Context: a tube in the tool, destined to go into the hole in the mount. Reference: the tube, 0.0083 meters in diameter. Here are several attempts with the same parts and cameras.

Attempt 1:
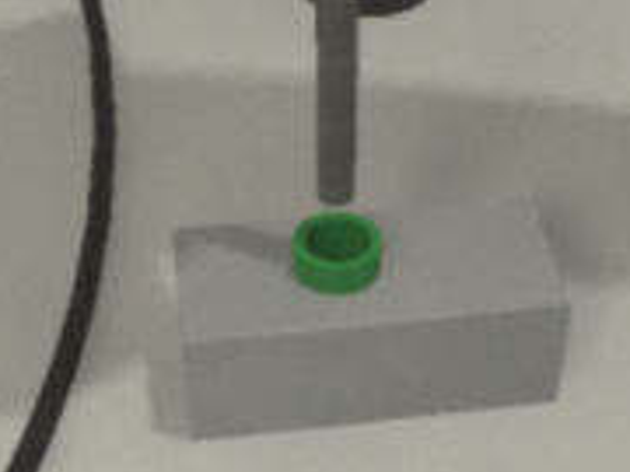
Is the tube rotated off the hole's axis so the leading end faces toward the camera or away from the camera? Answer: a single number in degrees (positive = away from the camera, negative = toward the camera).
+0.2
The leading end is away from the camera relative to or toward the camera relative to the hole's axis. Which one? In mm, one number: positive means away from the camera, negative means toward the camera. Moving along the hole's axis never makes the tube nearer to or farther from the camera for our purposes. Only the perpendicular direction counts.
-0.2
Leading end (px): [336, 194]

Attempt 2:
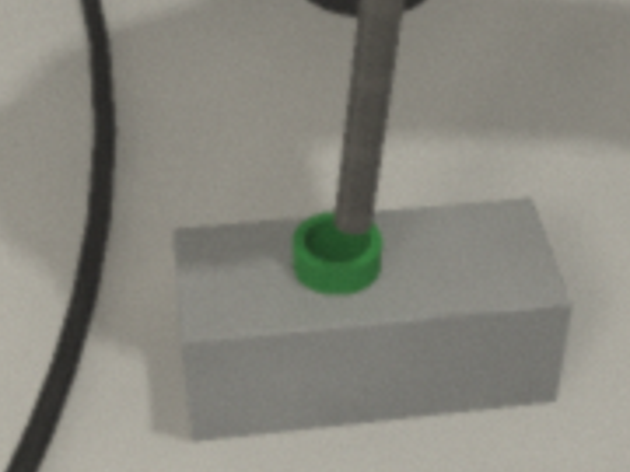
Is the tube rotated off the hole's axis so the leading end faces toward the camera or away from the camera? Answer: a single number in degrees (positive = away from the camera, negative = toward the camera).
-5.2
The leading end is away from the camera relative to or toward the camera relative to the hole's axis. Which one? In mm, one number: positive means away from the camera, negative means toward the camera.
-7.3
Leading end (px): [353, 222]

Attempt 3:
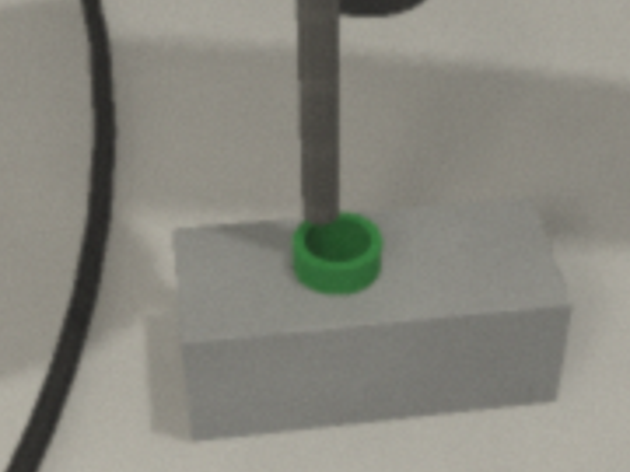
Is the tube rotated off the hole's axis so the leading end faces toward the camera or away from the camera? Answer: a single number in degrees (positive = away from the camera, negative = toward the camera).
-1.3
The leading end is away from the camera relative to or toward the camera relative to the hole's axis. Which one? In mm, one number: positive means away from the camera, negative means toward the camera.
+4.6
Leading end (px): [321, 212]
